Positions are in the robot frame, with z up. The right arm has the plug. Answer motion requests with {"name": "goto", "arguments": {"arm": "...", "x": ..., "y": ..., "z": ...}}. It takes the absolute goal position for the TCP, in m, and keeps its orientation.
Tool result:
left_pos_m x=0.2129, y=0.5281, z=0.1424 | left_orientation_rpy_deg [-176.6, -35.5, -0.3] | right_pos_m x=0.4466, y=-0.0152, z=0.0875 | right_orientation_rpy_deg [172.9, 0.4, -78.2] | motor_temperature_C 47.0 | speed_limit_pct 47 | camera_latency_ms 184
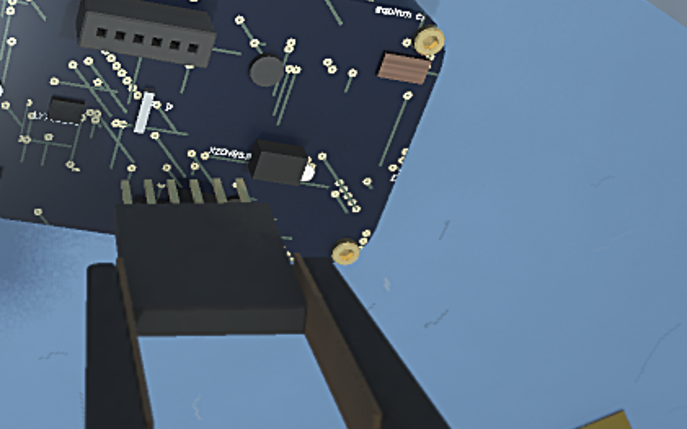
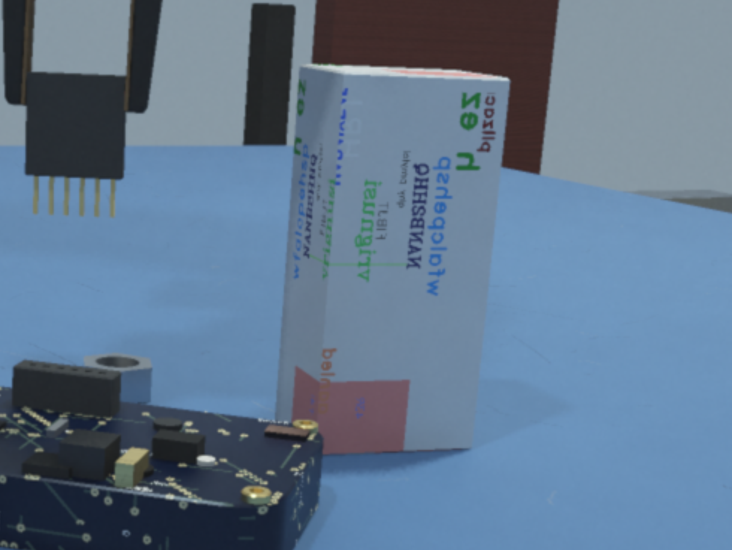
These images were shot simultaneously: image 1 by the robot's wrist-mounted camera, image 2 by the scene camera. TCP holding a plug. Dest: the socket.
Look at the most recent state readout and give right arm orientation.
[172.9, 0.4, -78.2]
